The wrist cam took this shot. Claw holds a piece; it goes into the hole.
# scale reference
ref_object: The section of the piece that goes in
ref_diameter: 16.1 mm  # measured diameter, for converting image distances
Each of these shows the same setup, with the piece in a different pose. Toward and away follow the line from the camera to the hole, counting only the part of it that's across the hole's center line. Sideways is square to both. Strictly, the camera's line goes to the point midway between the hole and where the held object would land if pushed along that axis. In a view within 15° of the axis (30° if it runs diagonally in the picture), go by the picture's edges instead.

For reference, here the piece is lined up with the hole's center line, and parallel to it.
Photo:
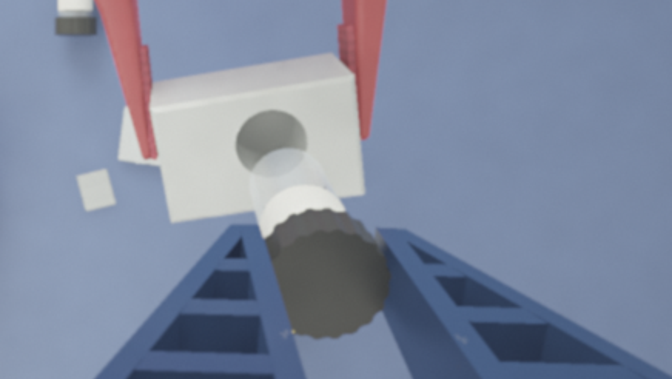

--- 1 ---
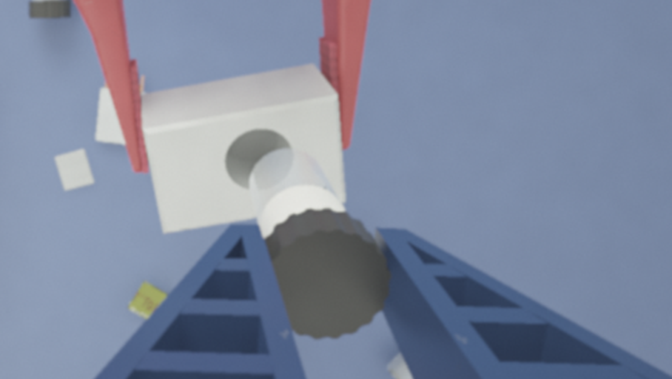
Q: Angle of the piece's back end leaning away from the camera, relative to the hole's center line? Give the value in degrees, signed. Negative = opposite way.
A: -6

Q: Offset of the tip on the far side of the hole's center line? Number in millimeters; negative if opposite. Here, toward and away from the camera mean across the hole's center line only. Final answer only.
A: -8.6

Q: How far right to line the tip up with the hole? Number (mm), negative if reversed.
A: -3.9

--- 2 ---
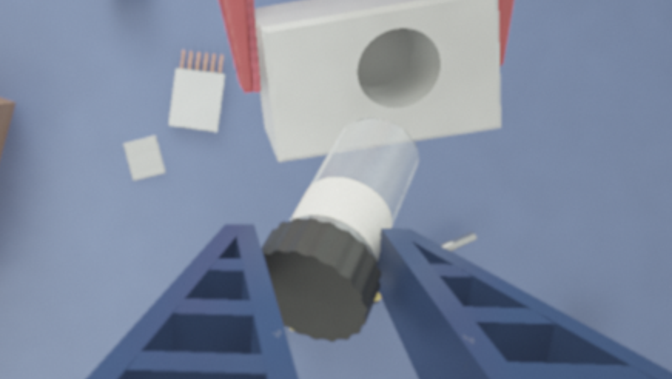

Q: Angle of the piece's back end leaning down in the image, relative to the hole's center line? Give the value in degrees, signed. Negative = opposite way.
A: 18

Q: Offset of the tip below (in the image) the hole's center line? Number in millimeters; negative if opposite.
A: 12.9

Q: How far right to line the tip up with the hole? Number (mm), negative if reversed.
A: 7.3

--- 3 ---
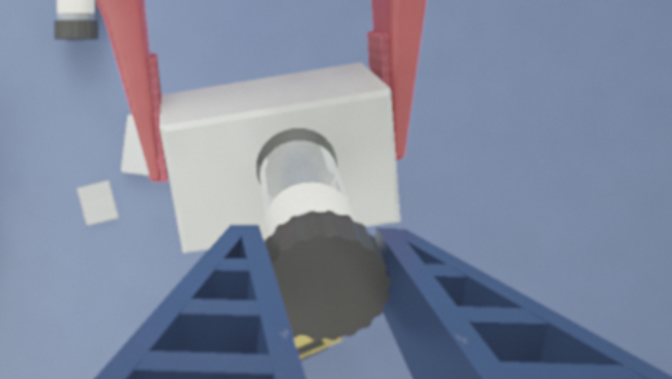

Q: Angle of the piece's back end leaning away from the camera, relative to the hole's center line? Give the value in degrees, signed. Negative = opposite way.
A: 2

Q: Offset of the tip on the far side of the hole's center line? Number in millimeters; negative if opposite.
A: -0.4

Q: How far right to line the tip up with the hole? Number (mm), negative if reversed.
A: 0.3

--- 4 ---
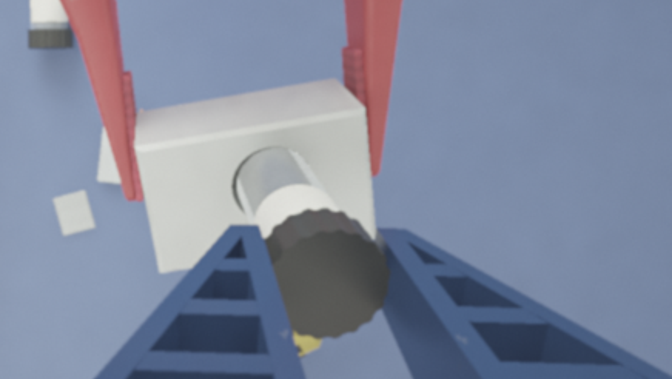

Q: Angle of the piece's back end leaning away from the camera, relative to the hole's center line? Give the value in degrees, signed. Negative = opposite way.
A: 1

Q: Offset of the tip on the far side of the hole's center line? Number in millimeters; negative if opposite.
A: -2.0

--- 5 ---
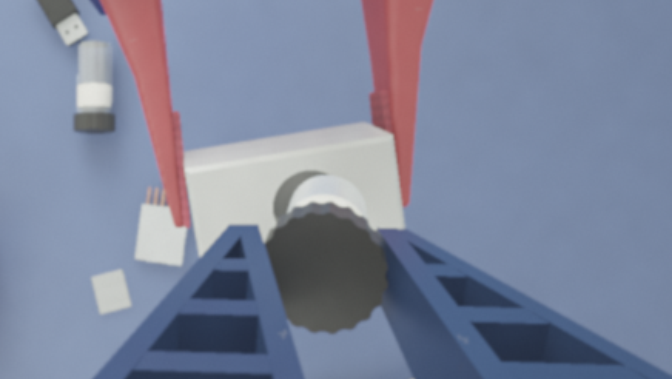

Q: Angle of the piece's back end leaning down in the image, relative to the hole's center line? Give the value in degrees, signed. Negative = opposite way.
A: 0

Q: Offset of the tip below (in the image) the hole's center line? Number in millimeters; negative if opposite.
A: -3.2

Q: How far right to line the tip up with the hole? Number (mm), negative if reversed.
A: -0.5

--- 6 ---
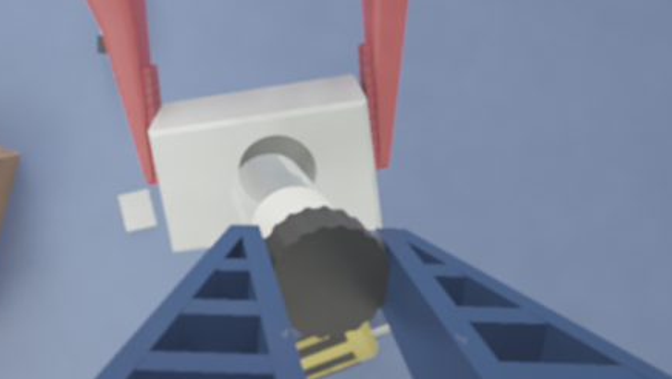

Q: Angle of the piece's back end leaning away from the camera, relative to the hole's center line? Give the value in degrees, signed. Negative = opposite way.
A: 0

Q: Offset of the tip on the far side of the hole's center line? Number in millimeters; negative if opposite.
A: -0.8

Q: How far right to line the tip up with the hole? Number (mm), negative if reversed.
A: 2.3

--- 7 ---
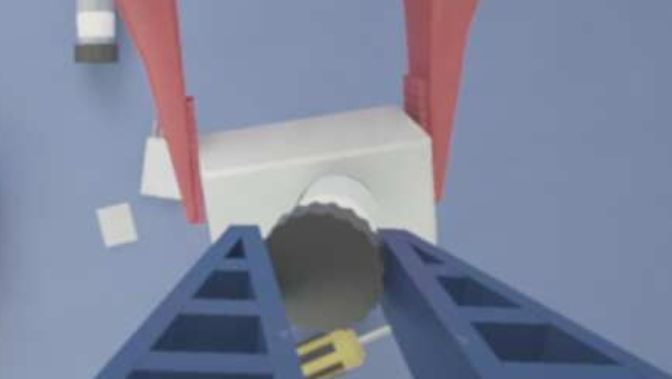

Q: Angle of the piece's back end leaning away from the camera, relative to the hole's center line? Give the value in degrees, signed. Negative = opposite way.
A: -18

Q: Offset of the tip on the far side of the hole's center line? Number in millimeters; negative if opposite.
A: -2.5
